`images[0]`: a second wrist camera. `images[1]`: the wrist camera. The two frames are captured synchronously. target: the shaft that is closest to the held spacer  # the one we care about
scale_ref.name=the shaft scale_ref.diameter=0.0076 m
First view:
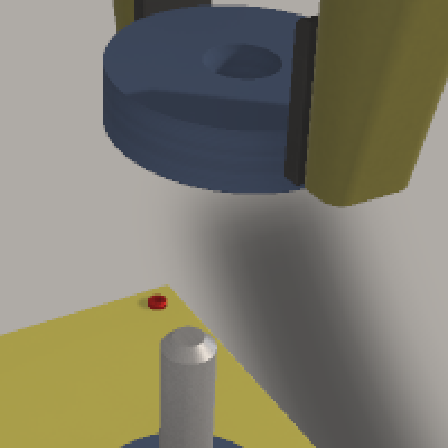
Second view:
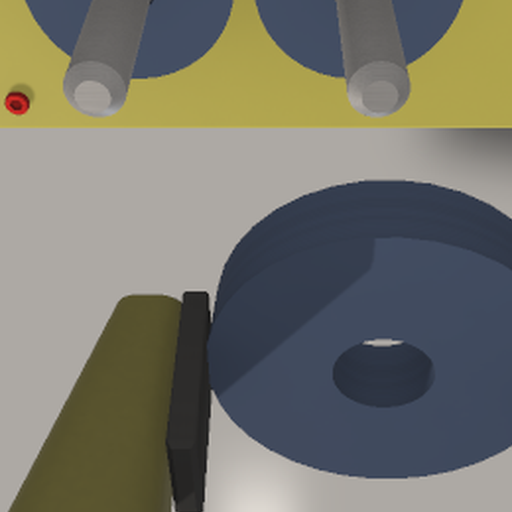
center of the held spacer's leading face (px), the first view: [236, 120]
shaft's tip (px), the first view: [188, 336]
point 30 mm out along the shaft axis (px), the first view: [193, 135]
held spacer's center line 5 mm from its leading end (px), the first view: [240, 82]
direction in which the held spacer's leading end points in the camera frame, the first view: [-0.03, 0.84, 0.55]
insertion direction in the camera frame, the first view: [0.01, 0.87, 0.49]
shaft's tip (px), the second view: [380, 97]
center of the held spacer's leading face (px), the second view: [382, 313]
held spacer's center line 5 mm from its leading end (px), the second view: [382, 351]
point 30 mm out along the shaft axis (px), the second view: [409, 264]
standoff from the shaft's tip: 32.1 mm
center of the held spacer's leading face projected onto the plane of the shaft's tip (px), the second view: [358, 128]
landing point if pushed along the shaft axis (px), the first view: [226, 336]
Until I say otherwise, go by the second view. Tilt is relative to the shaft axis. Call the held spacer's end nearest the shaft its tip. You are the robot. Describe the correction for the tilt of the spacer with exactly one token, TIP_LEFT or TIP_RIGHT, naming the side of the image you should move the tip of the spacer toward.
TIP_LEFT
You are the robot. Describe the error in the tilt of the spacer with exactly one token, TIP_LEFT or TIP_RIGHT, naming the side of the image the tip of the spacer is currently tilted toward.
TIP_RIGHT
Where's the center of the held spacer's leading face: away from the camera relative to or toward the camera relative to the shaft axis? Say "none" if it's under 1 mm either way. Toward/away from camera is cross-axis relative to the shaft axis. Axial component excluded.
away
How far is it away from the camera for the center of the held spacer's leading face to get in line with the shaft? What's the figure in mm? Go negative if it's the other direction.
-3.8
